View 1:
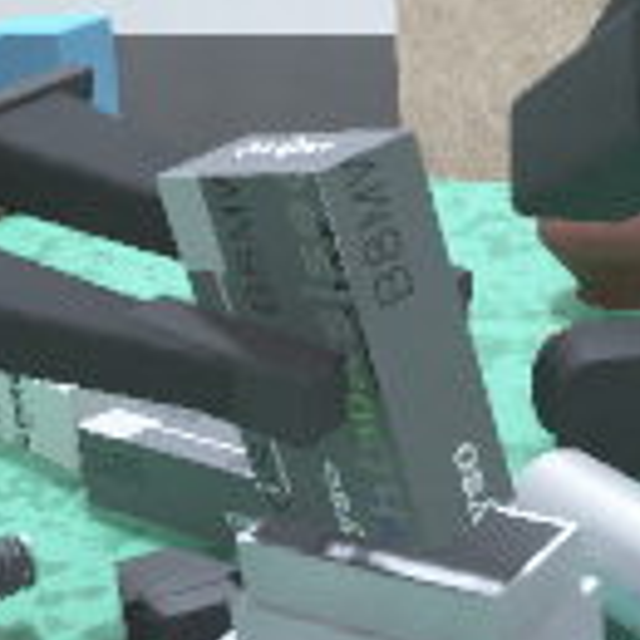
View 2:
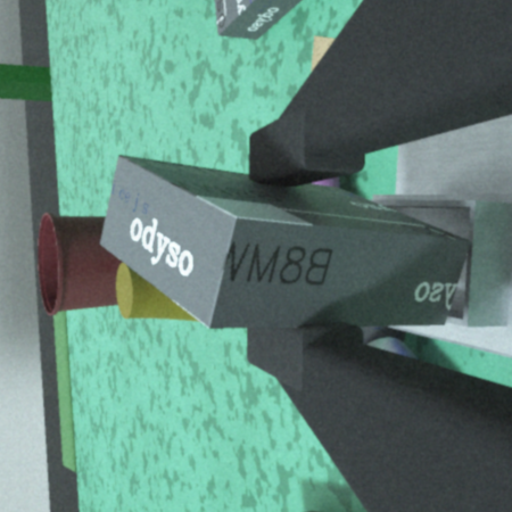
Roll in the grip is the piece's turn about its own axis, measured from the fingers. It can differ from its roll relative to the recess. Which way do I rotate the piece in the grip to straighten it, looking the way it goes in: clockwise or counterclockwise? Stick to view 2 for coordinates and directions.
counterclockwise

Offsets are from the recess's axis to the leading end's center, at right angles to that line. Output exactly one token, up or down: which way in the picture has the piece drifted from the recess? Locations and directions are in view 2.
up

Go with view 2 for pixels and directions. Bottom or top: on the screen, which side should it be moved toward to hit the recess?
bottom

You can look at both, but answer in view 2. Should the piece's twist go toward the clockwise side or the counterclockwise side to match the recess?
counterclockwise

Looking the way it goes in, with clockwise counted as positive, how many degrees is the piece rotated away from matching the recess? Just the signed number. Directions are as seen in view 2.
+15

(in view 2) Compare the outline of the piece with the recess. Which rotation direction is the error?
Clockwise

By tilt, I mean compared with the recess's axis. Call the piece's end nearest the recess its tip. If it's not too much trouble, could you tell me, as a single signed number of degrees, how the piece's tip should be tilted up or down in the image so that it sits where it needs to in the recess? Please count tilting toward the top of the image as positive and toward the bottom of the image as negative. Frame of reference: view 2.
+2°

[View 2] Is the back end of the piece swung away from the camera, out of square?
No

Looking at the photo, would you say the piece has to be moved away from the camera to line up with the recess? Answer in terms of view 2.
Yes

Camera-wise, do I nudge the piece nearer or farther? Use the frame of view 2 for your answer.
farther
